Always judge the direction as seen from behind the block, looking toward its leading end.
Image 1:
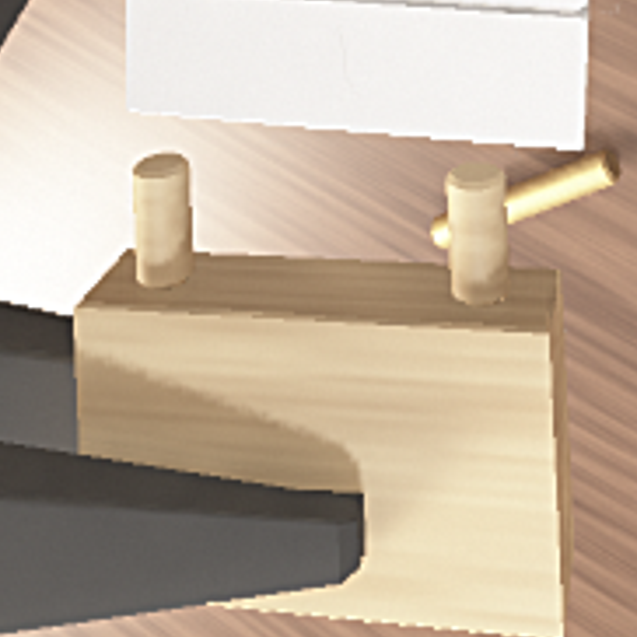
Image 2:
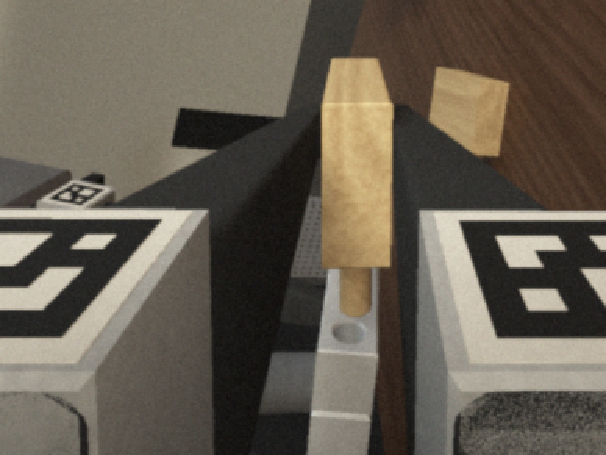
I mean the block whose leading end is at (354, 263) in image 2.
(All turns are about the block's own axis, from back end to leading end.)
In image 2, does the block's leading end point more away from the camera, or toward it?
away

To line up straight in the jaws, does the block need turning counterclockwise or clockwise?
clockwise
